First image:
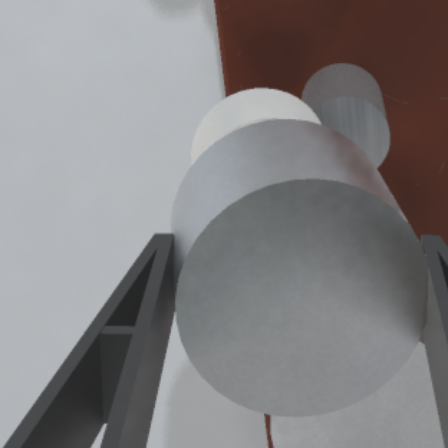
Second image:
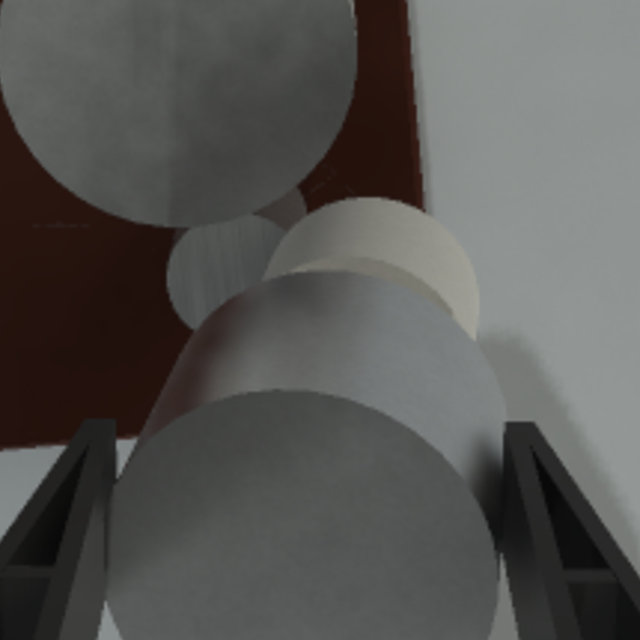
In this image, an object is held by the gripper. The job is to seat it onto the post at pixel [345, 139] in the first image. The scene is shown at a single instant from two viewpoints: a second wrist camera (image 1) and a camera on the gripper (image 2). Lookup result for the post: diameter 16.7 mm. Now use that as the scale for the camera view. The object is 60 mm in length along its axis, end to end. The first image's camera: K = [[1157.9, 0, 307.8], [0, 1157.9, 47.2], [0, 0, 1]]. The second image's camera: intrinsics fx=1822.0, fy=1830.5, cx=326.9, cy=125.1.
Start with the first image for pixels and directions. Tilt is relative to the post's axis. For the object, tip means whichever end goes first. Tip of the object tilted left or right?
Left
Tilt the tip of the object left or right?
Right
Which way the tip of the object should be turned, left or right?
It should be turned to the right.
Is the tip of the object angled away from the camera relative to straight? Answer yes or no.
yes
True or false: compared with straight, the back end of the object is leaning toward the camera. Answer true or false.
true
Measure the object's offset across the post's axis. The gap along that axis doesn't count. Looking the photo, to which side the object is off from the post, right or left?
Left
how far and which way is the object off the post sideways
15.9 mm left
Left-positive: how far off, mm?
15.9 mm
